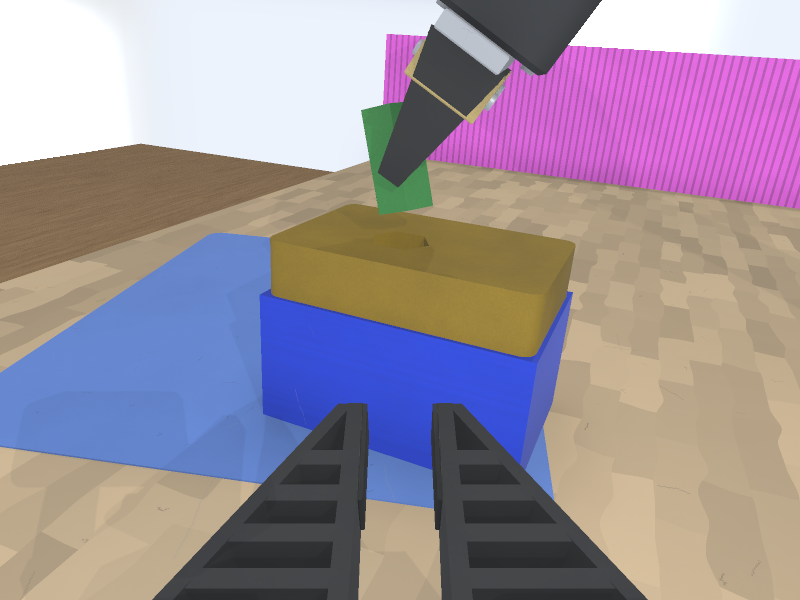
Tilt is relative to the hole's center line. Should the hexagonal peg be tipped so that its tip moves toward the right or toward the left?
Its tip should move toward the left.
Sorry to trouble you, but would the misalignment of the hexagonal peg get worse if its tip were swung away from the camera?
No
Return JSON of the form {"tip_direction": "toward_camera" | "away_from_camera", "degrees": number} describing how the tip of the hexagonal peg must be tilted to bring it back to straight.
{"tip_direction": "away_from_camera", "degrees": 11.2}
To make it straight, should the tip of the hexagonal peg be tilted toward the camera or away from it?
The tip should be tilted 11.2° away from the camera.
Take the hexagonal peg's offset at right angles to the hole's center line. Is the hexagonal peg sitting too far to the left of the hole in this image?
No
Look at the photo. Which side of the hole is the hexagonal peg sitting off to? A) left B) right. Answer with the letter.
B
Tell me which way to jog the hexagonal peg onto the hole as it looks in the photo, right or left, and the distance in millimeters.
Left, 1.2 millimeters
